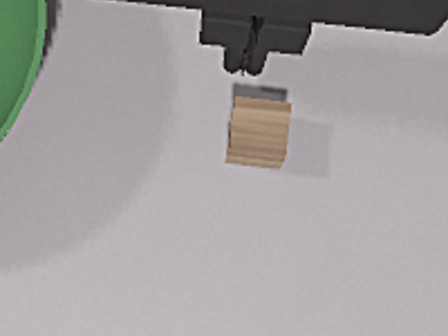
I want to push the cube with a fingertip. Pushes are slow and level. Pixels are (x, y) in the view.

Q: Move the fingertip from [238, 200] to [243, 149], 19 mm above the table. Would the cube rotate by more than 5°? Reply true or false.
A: true
